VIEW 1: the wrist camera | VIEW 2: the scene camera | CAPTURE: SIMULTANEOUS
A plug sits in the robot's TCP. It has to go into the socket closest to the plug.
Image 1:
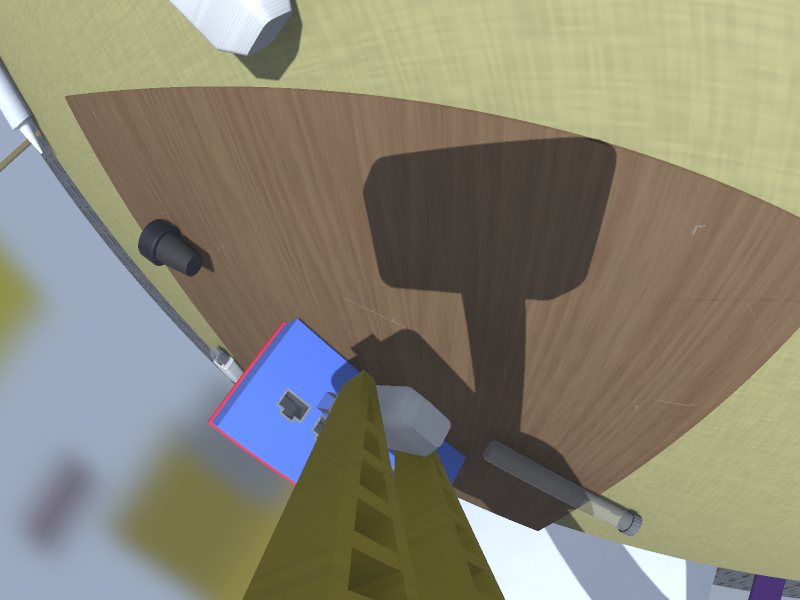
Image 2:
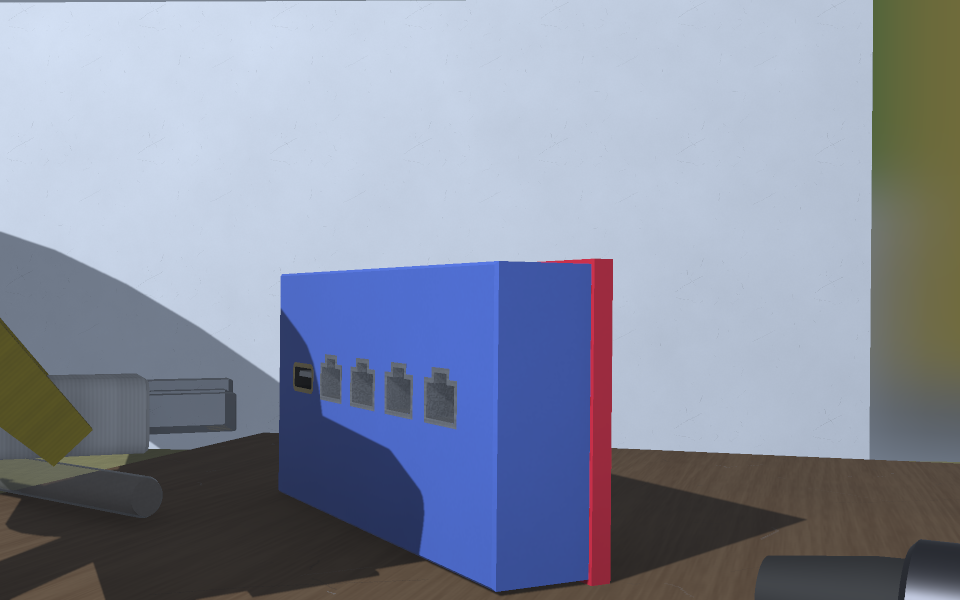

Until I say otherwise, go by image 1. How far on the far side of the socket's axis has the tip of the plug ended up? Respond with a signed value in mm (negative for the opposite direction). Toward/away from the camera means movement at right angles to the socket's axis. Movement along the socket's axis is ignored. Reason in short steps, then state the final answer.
Image 1: tip at (332, 409), socket at (294, 405)
Image 2: tip at (230, 409), socket at (440, 402)
Let g be the gap along the axis, d the offset away from image 1's camera, and s the offset downward in image 1
s ≈ 0.1 mm
In image 1 it looks 13.5 mm out along the axis: 0.32 g + 0.95 d = 13.5
In image 2 it looks 37.6 mm out along the axis: 0.89 g + 0.4 d + 0.2 s = 37.6
Solving: g = 42.2 mm, d = 0.0 mm
Answer: 0.0

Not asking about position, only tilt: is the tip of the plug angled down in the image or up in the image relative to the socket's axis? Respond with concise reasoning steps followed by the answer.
Tip at (332, 409)
50 mm back along its center line: (430, 424)
If it were straight, that would be at (417, 413)
The difference has a component of 10.1 px down in the image
At about 3.99 px/mm, that's 10.1 / 3.99 = 2.5 mm
Its tail end leans asin(2.5 / 50) = 3° that way, so its tip points up in the image
Answer: Up

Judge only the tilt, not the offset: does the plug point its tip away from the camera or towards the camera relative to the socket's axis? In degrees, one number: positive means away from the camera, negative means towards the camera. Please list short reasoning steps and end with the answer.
If it were straight, the plug would be seen about 24° from end-on
It's seen about 29° from end-on
Its tail end leans 29 - 24 = 5° away from the camera, so its tip points towards the camera
Answer: -5
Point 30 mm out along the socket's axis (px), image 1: (320, 407)
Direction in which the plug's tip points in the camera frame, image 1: [-0.62, 0.13, 0.78]
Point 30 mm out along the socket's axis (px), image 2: (295, 407)
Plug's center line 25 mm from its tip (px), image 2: (82, 413)
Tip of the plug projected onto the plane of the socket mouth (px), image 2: (440, 401)
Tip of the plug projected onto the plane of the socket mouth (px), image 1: (293, 406)

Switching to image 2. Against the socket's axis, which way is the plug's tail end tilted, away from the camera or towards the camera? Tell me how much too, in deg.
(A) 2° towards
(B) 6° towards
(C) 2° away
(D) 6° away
D

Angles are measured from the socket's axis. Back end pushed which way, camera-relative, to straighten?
Toward the camera.
